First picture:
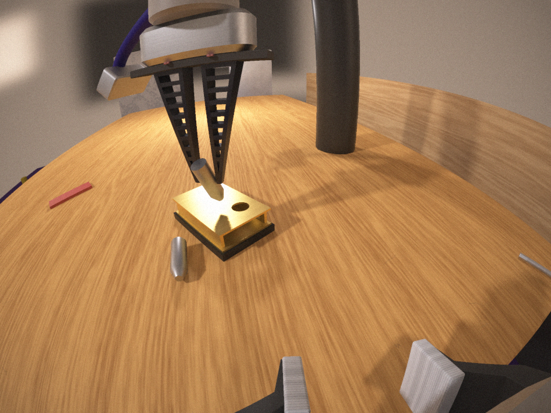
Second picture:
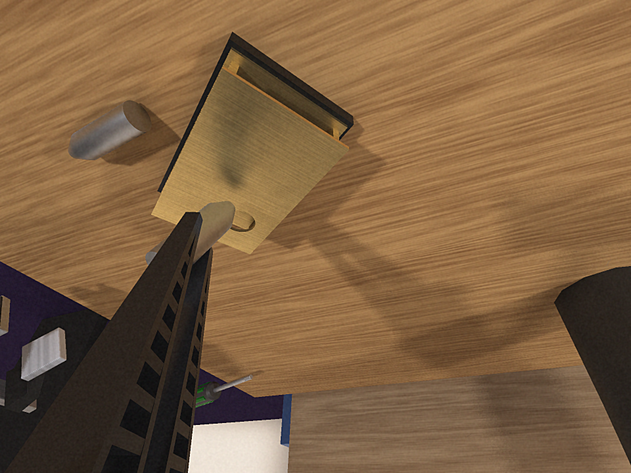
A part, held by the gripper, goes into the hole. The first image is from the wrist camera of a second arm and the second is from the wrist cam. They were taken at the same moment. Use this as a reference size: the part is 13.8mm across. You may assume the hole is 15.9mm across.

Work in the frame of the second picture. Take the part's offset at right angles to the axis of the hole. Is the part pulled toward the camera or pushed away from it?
pulled
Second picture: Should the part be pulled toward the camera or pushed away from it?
pushed
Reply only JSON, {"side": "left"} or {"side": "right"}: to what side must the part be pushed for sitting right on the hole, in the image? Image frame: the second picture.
{"side": "right"}
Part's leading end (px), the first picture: (220, 198)
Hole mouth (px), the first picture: (240, 206)
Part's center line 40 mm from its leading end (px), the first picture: (199, 166)
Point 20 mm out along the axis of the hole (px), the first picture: (238, 186)
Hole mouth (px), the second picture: (239, 221)
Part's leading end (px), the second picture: (229, 207)
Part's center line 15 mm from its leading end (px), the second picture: (208, 225)
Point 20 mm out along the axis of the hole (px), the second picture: (232, 253)
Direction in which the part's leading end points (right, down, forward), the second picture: [0.38, -0.57, 0.73]
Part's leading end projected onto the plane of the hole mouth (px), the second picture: (232, 195)
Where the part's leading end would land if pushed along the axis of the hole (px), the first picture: (221, 205)
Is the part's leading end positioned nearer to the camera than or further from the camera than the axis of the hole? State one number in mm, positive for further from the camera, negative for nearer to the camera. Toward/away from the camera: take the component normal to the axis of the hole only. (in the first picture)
6.3
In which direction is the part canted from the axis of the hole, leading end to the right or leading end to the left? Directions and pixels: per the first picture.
Right
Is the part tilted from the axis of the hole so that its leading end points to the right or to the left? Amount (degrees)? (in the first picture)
Right, 18°
